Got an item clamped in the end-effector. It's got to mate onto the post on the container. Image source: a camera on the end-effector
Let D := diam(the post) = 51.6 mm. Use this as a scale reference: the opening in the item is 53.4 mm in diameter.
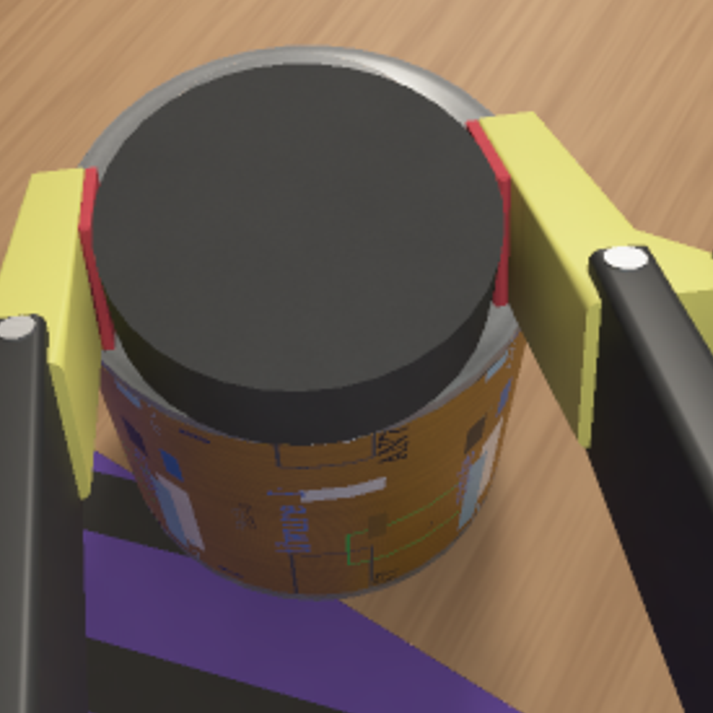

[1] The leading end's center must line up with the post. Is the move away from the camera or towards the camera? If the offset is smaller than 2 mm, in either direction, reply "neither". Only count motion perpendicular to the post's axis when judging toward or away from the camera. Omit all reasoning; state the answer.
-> away

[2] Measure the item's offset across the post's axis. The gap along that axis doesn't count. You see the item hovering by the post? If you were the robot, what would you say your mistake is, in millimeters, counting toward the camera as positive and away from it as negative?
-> +26.9 mm
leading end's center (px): (295, 273)
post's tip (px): (287, 159)
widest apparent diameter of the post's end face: 299 px
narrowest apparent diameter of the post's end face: 227 px
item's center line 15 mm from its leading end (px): (292, 211)
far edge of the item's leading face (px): (283, 132)
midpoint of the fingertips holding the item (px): (283, 204)
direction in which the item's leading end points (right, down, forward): [0.13, 0.60, 0.79]
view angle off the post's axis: 40°
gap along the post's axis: 5.7 mm
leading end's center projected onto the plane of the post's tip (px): (296, 293)
